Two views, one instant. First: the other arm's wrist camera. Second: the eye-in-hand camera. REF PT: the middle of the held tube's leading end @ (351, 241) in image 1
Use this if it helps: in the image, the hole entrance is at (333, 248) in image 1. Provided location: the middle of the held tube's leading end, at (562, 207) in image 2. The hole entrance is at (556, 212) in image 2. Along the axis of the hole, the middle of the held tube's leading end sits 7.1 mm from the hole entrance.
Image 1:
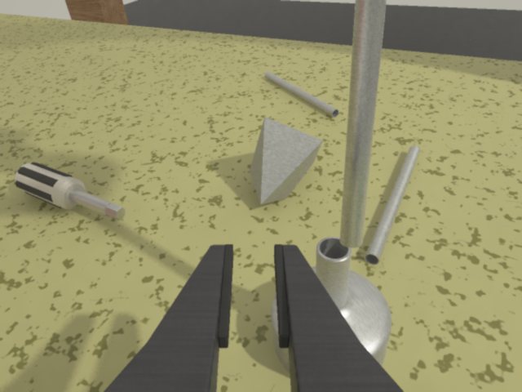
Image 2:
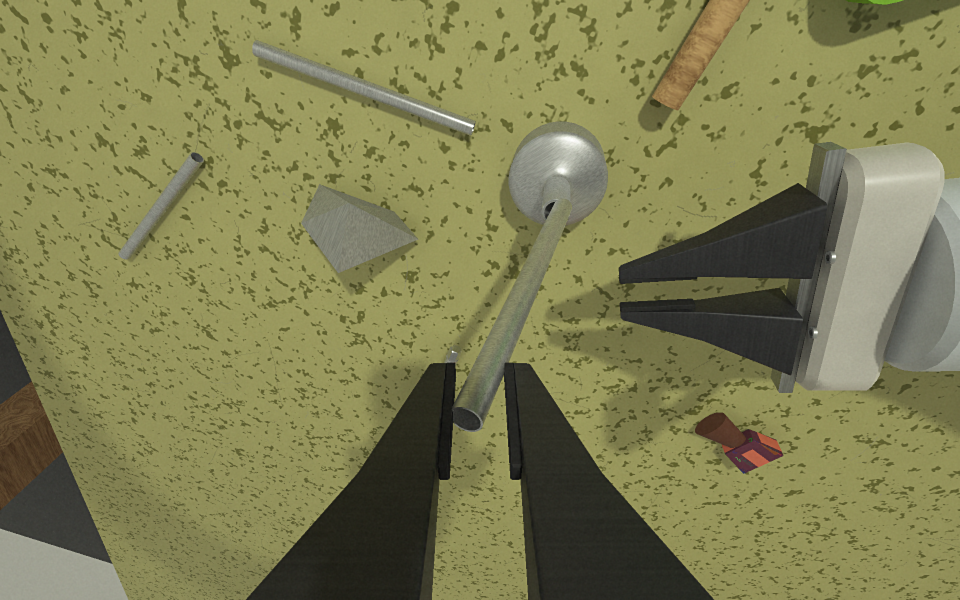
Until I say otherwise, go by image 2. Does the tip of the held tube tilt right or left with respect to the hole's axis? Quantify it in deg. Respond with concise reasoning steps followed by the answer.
Tip at (562, 207)
50 mm back along its center line: (538, 259)
If it were straight, that would be at (562, 261)
The difference has a component of 23.3 px left
At about 2.71 px/mm, that's 23.3 / 2.71 = 8.6 mm
Its rear end leans asin(8.6 / 50) = 10° that way, so its tip points right
So: right, 10 degrees
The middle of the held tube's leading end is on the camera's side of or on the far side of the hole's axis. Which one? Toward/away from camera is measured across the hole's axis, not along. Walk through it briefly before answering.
Image 2: tip at (562, 207), hole at (556, 212)
Image 1: tip at (351, 241), hole at (333, 248)
Let g be the gap along the axis, d the offset away from image 2's camera, and s the offset to the right in image 2
s ≈ 3.1 mm
In image 2 it looks -2.6 mm out along the axis: 0.41 g + 0.91 d - 0.02 s = -2.6
In image 1 it looks 3.2 mm out along the axis: 0.7 g - 0.07 d - 0.71 s = 3.2
Solving: g = 7.1 mm, d = -6.0 mm
So: camera's side
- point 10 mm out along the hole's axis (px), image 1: (335, 229)
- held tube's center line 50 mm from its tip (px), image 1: (361, 113)
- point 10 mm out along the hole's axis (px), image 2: (555, 221)
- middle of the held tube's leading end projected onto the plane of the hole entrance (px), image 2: (562, 201)
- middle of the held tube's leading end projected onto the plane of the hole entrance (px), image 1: (349, 254)
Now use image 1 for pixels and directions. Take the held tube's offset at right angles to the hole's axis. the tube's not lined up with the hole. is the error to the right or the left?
to the right
